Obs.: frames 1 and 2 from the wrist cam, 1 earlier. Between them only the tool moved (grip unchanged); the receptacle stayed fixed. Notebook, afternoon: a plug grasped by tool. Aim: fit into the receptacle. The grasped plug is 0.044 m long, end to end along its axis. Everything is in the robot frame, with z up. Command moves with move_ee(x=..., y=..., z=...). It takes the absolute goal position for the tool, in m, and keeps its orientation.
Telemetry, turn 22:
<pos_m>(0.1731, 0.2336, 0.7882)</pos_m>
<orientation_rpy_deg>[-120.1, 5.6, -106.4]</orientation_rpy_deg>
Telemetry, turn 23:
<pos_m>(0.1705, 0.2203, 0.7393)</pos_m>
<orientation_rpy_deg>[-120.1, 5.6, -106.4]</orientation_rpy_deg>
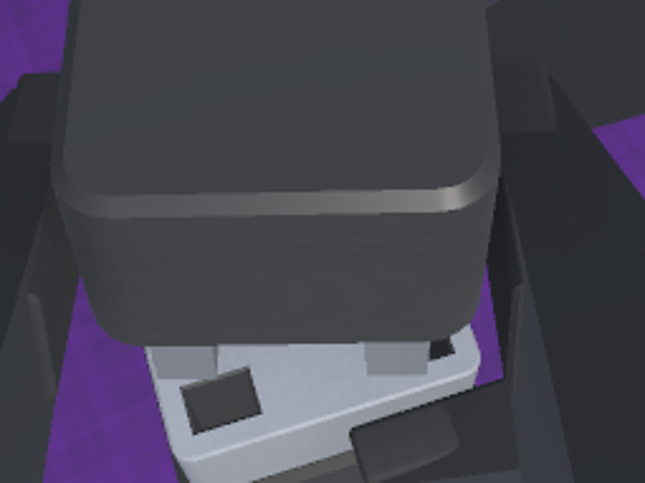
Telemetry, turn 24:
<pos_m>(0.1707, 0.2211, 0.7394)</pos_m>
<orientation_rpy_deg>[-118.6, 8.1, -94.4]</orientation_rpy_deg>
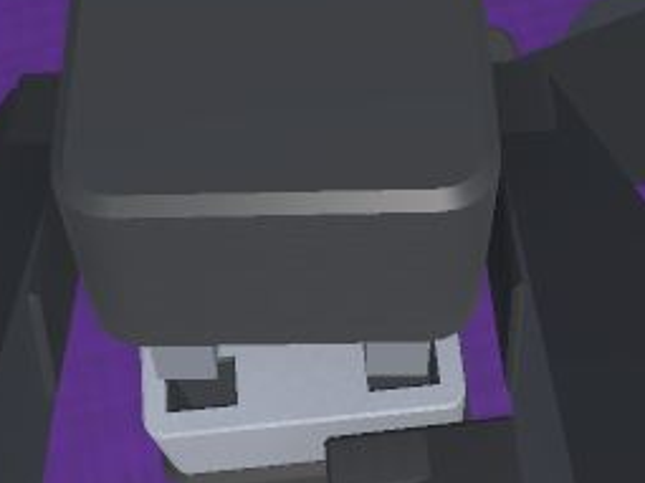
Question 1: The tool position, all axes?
(0.1707, 0.2211, 0.7394)

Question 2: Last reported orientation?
[-118.6, 8.1, -94.4]

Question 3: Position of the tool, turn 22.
(0.1731, 0.2336, 0.7882)
